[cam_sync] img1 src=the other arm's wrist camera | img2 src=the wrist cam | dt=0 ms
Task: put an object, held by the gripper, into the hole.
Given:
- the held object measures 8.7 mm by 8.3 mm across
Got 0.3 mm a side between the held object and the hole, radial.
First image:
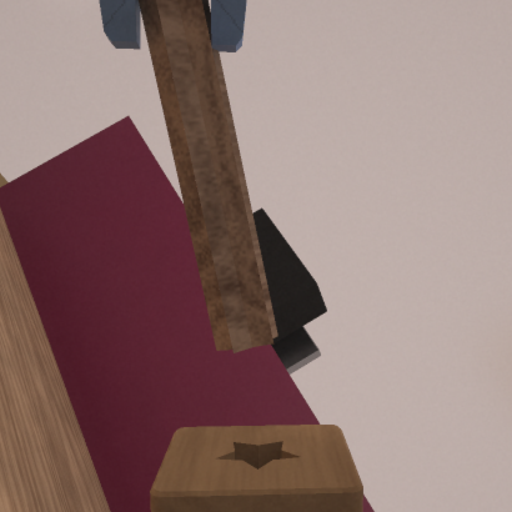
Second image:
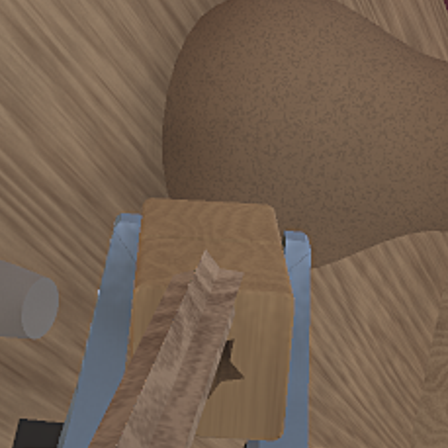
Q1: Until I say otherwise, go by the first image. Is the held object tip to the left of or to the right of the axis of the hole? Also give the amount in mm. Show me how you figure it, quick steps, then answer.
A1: Leading end at (249, 344), hole at (258, 453)
Gap along the axis ≈ 9.5 mm
Pushed straight in, it lands at (250, 413)
Its miss has a component of 7.3 px left
Scale that way ≈ 8.03 px/mm
Offset = 7.3 / 8.03 = 0.9 mm
Answer: Left, 0.9 mm
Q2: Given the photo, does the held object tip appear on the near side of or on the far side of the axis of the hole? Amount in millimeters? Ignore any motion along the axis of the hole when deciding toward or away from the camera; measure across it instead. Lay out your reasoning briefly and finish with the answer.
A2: The first image: leading end at (249, 344), hole at (258, 453)
The second image: leading end at (209, 284), hole at (209, 365)
Let g be the gap along the axis, d the offset away from the first image's camera, and s the offset to the right in the first image
s ≈ -0.9 mm
In the first image it looks 14.3 mm out along the axis: 0.94 g + 0.33 d = 14.3
In the second image it looks -9.3 mm out along the axis: 0.49 g - 0.87 d + 0.08 s = -9.3
Solving: g = 9.6 mm, d = 16.0 mm
Answer: Far side, 16.0 mm
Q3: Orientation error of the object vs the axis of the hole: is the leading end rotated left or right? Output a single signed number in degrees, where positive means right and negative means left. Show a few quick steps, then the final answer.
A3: Leading end at (249, 344)
30 mm back along its center line: (200, 117)
If it were straight, that would be at (246, 113)
The difference has a component of 45.9 px left
At about 7.88 px/mm, that's 45.9 / 7.88 = 5.8 mm
Its rear end leans asin(5.8 / 30) = 11° that way, so its leading end points right
Answer: 11
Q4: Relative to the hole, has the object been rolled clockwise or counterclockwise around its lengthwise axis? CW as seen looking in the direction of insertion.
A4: Clockwise
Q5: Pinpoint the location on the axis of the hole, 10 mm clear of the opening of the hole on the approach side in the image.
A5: (257, 366)
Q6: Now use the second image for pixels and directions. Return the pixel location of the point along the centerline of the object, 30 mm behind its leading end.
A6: (155, 419)
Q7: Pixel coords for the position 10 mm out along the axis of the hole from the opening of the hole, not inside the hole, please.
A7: (211, 407)
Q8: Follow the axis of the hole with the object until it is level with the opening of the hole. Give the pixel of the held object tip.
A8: (208, 251)
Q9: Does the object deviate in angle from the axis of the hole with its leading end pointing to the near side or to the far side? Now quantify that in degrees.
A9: Far side, 2 degrees
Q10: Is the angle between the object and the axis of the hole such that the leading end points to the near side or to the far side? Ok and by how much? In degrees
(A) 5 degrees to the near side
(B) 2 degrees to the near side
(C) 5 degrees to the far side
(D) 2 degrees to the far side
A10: D
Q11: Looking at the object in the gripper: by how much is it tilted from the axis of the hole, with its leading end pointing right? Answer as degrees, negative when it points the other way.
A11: 11
